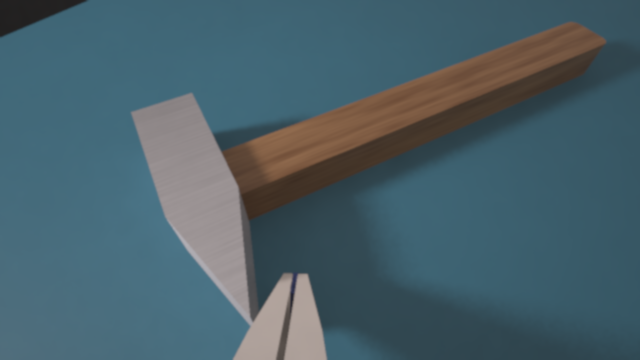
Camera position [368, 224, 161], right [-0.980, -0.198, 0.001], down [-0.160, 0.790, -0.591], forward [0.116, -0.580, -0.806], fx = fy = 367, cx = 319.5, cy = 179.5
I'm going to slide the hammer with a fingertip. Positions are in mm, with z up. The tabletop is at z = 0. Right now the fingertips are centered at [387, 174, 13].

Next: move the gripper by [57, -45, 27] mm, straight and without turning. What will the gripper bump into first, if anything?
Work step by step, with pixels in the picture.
Path of the gripper's tip: [295, 290] to [190, 144]
Height above the table: 13 mm to 40 mm
After 10 mm, a finger hits the hammer at [249, 317].
Answer: The hammer
